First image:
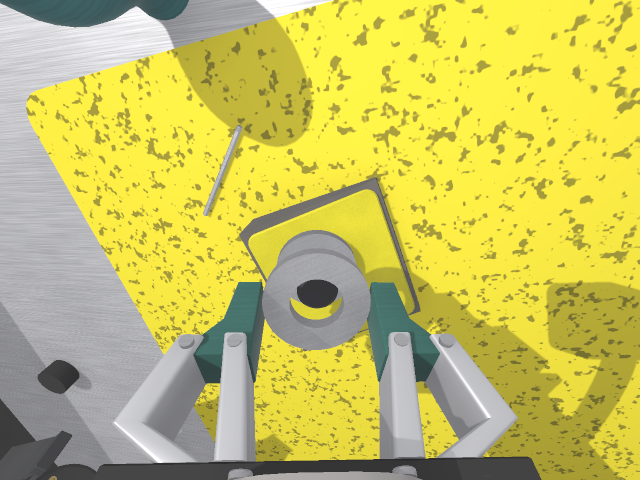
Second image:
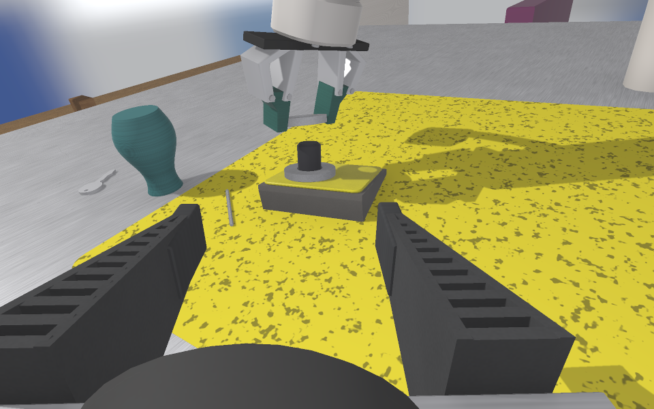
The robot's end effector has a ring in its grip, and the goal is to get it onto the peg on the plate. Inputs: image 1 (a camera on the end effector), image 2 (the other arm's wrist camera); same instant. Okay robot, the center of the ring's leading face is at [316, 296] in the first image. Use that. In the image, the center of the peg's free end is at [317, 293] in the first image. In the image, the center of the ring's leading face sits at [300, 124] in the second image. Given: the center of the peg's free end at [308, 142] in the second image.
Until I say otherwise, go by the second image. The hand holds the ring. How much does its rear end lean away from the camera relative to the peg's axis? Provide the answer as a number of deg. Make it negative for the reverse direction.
4
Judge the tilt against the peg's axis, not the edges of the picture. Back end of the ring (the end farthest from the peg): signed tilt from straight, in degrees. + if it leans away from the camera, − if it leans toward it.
4°
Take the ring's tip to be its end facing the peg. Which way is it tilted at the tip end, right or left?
right
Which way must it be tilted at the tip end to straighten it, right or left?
left
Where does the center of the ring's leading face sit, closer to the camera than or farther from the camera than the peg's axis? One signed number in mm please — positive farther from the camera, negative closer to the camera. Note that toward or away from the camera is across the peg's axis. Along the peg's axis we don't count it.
5
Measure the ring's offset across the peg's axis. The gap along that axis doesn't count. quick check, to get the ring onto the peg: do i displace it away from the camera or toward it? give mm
toward the camera, 5 mm
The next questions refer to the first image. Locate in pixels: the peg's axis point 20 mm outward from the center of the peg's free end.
[318, 319]
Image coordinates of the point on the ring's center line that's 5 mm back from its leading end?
[316, 302]
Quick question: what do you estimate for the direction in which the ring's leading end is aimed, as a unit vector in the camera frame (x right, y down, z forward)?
[-0.04, -0.30, 0.95]
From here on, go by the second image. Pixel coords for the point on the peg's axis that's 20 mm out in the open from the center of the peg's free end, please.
[307, 117]
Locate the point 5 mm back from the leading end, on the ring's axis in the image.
[300, 117]
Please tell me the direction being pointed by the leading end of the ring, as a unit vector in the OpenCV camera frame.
[0.08, 0.96, 0.28]
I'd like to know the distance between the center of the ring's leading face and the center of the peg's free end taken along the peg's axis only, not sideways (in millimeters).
15 mm
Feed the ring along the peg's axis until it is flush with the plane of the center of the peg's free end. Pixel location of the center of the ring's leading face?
[301, 141]
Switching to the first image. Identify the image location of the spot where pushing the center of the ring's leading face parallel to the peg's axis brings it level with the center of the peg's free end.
[315, 279]
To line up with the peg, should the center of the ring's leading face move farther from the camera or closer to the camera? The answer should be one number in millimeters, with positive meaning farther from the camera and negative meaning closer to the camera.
8
